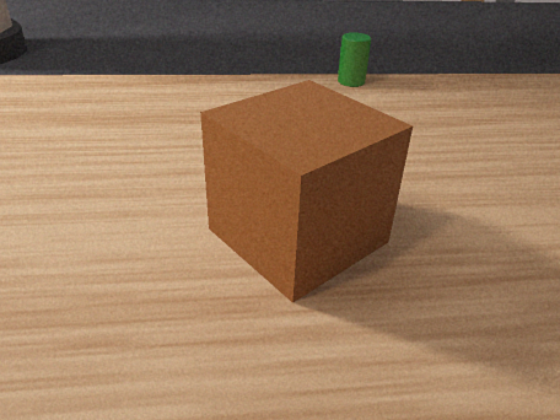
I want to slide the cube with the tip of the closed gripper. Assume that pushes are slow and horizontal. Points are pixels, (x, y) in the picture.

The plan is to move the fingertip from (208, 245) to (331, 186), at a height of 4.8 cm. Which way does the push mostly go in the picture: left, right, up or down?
right

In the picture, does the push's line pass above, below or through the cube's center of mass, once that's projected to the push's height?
Below it

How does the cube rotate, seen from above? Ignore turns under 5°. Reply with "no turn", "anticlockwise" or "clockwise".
anticlockwise
